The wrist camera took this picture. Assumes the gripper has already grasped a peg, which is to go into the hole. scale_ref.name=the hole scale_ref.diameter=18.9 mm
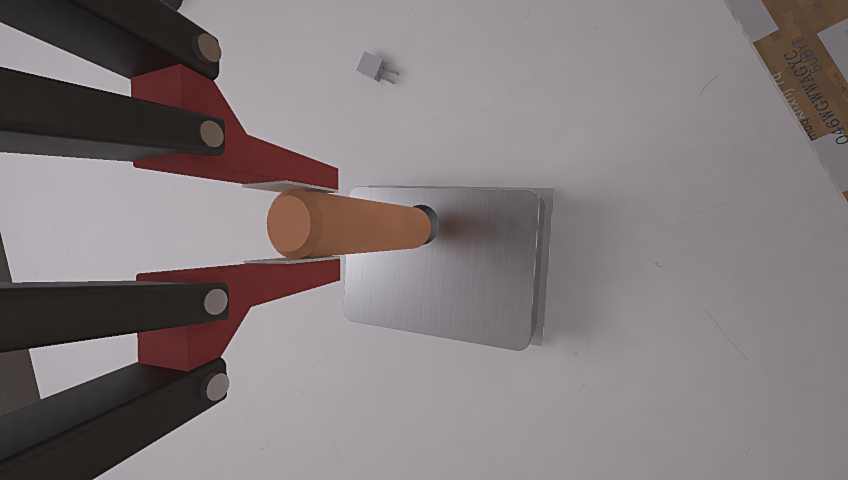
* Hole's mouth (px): [420, 224]
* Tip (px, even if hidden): [413, 228]
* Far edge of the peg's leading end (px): [399, 227]
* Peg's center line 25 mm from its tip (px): [386, 227]
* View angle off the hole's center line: 23 deg
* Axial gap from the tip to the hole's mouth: 0.0110 m
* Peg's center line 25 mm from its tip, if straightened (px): [386, 227]
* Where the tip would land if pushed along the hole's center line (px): [423, 228]

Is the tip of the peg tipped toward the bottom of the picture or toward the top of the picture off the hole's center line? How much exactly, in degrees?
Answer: 0 deg

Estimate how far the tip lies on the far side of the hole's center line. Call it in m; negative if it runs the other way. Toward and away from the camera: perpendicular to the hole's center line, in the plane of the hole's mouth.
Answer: -0.0015

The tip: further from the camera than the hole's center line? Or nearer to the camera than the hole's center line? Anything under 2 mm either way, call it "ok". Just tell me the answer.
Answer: ok
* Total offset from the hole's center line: 0.0022 m
